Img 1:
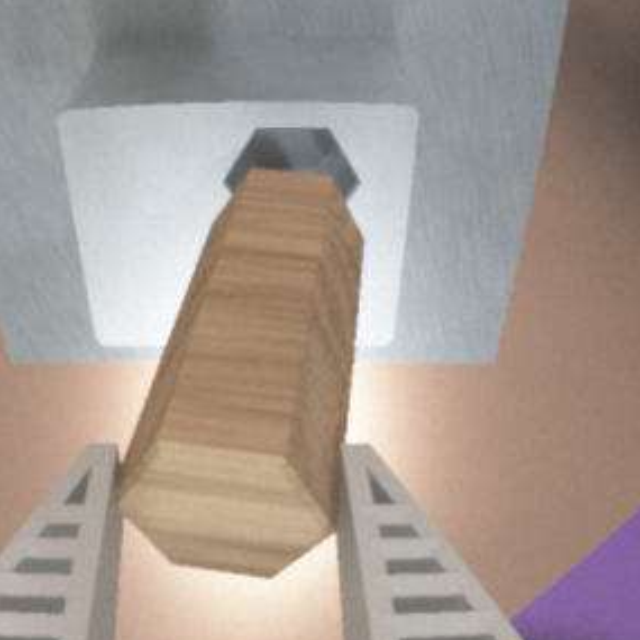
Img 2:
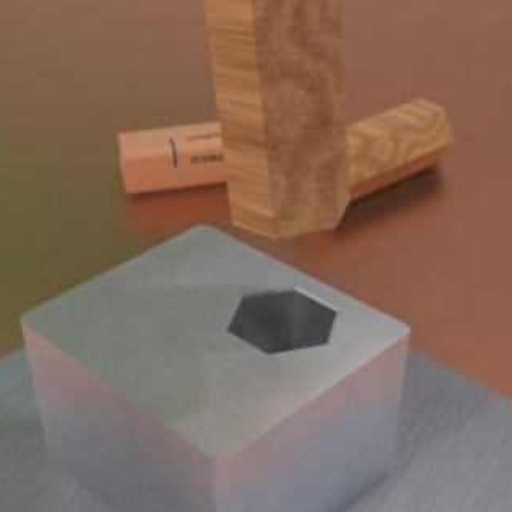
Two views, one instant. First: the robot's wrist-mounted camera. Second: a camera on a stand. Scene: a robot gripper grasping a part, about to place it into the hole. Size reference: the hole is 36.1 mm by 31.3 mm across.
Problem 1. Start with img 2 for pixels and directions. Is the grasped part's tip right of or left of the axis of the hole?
Right

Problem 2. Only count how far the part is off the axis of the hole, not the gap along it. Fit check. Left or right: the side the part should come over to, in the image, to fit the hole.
Left

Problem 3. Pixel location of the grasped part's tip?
(291, 215)

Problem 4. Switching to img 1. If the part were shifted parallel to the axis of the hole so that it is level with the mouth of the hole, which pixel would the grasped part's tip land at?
(285, 164)

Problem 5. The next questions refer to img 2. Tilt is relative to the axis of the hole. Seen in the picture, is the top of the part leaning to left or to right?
left

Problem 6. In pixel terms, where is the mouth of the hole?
(282, 318)

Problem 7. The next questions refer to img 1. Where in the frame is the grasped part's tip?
(288, 227)

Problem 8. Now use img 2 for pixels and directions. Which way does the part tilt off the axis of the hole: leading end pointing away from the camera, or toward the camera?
Toward

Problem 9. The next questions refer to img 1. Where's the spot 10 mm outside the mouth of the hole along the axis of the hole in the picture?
(293, 199)

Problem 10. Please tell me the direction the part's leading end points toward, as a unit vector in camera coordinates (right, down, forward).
[0.18, -0.74, 0.65]

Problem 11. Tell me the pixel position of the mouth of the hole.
(292, 181)

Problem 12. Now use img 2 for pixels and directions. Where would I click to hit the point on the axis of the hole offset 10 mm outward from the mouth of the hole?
(282, 292)

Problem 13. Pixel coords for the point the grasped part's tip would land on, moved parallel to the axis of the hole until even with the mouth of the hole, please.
(289, 309)

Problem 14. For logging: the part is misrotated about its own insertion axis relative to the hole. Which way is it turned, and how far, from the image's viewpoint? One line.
clockwise 2 degrees

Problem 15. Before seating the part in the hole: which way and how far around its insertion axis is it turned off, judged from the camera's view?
clockwise 2°

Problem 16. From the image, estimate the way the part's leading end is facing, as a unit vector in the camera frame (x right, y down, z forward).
[0.14, 0.82, 0.55]

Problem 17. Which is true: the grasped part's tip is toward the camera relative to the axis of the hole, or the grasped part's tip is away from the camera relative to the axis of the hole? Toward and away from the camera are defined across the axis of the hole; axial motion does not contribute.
Away

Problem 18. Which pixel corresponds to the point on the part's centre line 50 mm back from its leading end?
(276, 40)

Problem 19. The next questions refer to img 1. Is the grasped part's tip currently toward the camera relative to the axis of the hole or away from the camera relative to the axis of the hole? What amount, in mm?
Toward, 5 mm

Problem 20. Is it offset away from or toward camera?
Toward
